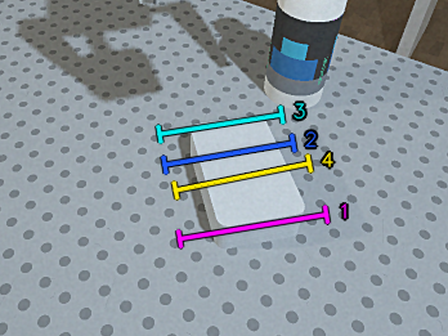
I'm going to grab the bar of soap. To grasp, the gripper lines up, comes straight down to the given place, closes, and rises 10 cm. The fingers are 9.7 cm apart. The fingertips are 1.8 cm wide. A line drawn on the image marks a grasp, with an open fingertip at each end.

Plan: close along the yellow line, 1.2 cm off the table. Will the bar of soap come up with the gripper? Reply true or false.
true
